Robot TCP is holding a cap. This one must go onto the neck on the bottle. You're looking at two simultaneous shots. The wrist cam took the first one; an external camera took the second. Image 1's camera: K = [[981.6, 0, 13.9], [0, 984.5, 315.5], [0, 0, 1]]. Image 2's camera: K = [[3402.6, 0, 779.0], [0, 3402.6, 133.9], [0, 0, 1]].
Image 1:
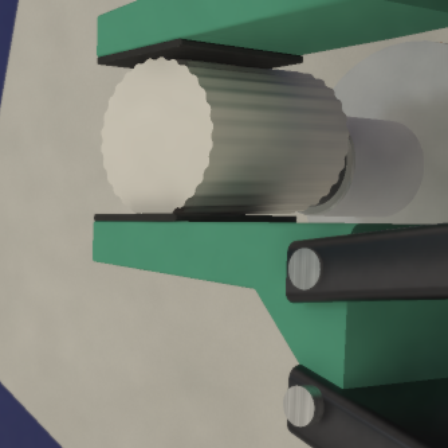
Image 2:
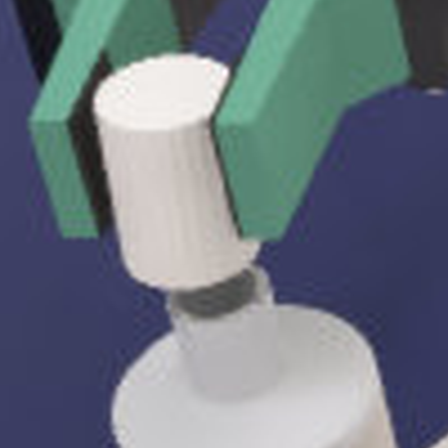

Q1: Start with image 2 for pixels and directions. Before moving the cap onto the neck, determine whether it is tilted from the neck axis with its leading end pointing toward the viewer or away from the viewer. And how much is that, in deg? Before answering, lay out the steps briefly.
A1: If it were straight, the cap would be seen about 53° from end-on
It's seen about 57° from end-on
Its rear end leans 57 - 53 = 4° away from the viewer, so its leading end points toward the viewer
=> toward, 4°
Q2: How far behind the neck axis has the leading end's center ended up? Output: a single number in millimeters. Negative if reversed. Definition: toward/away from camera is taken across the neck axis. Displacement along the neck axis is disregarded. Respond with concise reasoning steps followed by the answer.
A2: Image 2: leading end at [192, 249], neck at [217, 290]
Image 1: leading end at [288, 143], neck at [313, 165]
Let g be the gap along the axis, d the offset away from image 2's camera, and s the offset to the right in image 2
s ≈ -2.1 mm
In image 2 it looks 7.3 mm out along the axis: 0.79 g + 0.61 d = 7.3
In image 1 it looks 4.0 mm out along the axis: 0.67 g - 0.64 d - 0.38 s = 4.0
Solving: g = 7.2 mm, d = 2.6 mm
=> 2.6
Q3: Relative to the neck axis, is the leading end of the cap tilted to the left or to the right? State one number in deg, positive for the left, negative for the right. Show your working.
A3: Leading end at [192, 249]
20 mm back along its center line: [173, 143]
If it were straight, that would be at [166, 150]
The difference has a component of 9.0 px to the right
At about 6.54 px/mm, that's 9.0 / 6.54 = 1.4 mm
Its rear end leans asin(1.4 / 20) = 4° that way, so its leading end points to the left
=> 4
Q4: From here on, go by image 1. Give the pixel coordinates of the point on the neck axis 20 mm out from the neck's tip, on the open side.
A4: [221, 159]
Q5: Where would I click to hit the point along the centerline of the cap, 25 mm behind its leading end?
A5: [176, 139]
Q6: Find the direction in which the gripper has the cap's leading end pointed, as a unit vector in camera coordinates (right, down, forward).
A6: [0.80, -0.08, 0.59]
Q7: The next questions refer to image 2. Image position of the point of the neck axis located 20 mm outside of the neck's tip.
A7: [191, 193]
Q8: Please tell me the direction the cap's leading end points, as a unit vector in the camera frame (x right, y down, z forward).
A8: [0.06, 0.84, 0.54]
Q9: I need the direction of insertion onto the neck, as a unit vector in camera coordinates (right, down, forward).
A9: [0.10, 0.79, 0.60]
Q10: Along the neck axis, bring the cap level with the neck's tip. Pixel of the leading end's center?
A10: [202, 285]
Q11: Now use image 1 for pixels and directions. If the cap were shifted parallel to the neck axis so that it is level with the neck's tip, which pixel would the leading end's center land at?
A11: [320, 146]
